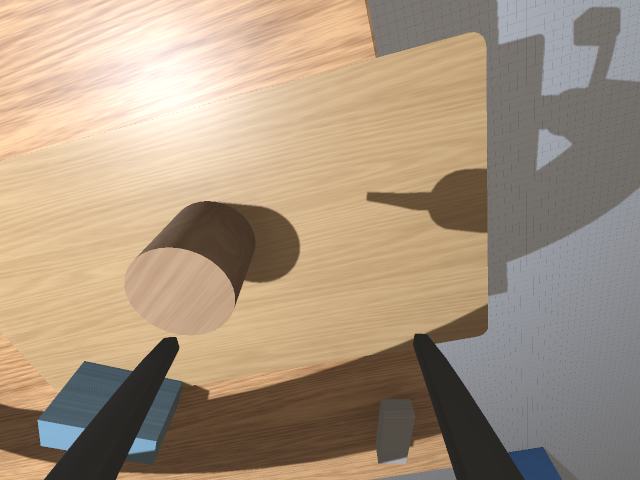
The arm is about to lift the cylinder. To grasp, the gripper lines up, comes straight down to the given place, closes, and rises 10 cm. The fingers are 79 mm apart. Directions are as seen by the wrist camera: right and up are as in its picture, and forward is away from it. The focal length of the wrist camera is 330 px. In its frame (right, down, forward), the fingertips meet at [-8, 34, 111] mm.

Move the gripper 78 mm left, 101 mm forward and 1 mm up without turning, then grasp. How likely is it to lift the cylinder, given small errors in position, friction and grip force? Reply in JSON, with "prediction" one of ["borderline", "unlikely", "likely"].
{"prediction": "likely"}

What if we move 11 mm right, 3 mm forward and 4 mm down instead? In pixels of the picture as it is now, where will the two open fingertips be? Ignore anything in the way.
[215, 349] and [444, 346]

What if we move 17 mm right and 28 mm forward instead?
[247, 321] and [434, 318]

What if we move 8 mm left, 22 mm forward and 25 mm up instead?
[182, 263] and [378, 259]
